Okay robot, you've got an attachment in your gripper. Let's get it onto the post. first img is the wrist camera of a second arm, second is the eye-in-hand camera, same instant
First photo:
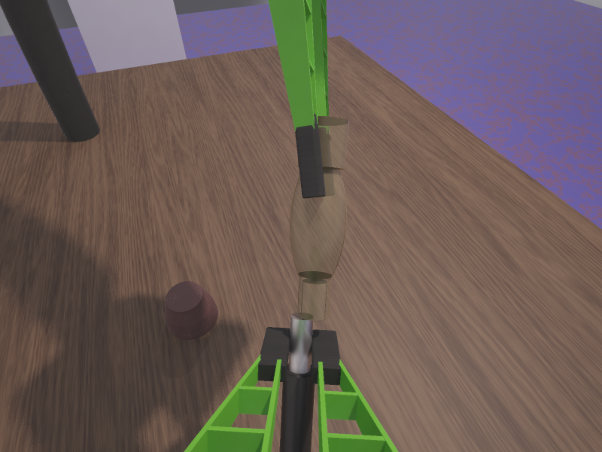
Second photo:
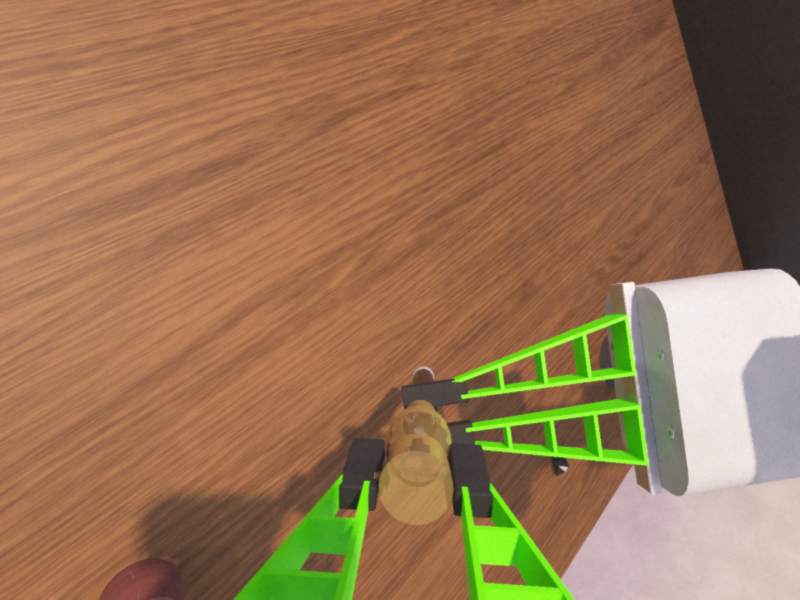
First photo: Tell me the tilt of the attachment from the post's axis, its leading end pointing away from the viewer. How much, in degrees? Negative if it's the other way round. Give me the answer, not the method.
0

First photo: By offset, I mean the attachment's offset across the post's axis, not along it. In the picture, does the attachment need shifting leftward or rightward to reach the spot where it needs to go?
It needs shifting leftward.

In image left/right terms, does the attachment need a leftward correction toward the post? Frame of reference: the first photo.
Yes

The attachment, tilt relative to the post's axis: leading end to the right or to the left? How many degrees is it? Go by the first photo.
0 deg

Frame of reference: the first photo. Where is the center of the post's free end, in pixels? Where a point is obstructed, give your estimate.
(302, 316)

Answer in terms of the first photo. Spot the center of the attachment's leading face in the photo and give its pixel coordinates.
(312, 315)

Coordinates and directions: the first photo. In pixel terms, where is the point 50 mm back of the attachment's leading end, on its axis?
(319, 201)

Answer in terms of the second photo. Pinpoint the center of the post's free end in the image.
(423, 424)

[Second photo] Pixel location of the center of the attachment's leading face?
(420, 415)

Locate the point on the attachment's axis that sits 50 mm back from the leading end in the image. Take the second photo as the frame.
(418, 450)

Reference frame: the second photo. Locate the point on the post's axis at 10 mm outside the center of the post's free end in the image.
(423, 431)

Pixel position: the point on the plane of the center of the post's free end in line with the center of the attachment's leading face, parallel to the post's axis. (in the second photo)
(420, 414)

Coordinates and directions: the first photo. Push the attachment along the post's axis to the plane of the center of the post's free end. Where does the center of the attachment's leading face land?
(312, 316)
